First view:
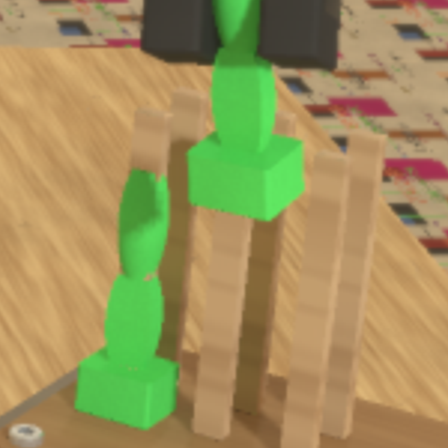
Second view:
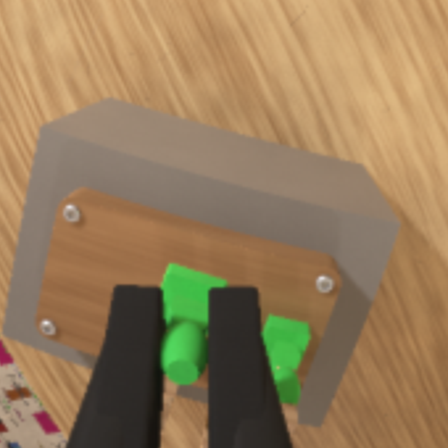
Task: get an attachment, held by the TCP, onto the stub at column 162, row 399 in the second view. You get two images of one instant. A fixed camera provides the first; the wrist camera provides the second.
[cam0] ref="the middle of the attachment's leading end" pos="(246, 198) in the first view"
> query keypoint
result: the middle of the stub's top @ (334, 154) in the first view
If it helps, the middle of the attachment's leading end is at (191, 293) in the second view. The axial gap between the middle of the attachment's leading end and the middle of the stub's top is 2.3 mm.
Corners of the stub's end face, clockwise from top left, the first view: (314, 152), (322, 148), (353, 155), (345, 160)
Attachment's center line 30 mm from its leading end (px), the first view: (240, 8)
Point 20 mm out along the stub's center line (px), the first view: (348, 30)
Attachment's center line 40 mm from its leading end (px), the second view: (183, 366)
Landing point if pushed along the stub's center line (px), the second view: (192, 289)
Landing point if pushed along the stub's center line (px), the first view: (245, 212)
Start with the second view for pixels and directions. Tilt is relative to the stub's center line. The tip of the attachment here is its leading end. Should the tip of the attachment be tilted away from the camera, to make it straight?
No
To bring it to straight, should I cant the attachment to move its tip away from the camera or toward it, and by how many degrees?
Tip toward the camera, 10°
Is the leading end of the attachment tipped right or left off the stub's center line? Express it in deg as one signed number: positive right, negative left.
-3
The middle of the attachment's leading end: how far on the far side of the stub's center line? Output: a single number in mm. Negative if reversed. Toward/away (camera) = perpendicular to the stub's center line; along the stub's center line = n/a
-33.6
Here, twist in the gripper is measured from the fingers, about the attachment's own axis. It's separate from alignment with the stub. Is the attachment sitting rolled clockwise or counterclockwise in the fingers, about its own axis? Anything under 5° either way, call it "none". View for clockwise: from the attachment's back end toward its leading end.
Clockwise
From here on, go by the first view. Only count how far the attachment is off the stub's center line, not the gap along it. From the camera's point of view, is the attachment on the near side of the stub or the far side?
The near side.
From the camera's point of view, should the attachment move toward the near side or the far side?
Toward the far side.
